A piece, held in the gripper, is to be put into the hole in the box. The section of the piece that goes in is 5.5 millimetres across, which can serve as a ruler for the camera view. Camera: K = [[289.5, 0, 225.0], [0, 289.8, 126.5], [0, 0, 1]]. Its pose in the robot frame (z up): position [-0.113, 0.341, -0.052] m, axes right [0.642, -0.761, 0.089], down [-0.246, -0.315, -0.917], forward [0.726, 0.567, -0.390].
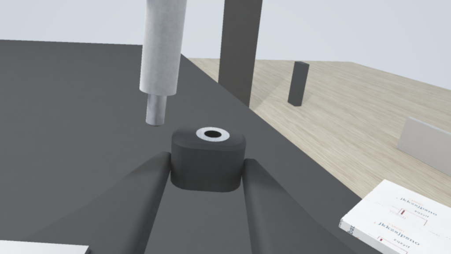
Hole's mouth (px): (212, 134)
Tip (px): (154, 124)
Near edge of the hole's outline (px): (213, 138)
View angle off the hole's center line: 65.4°
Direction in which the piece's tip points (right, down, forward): [-0.17, 0.92, 0.34]
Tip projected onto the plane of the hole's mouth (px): (154, 129)
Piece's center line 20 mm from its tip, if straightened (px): (155, 60)
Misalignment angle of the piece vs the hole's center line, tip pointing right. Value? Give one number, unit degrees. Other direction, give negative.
-4.5
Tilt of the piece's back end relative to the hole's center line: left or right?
Right
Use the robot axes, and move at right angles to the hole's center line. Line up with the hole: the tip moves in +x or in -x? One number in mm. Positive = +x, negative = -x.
12.4
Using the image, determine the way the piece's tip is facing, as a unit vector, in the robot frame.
[-0.09, 0.04, -1.00]
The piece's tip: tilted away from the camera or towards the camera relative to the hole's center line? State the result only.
Towards
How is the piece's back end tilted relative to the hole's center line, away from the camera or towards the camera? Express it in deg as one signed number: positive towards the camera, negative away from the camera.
-2.2
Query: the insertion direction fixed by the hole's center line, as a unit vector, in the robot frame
[-0.01, 0.01, -1.00]
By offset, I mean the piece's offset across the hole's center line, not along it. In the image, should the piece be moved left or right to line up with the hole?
Right
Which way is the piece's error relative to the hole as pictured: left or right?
Left
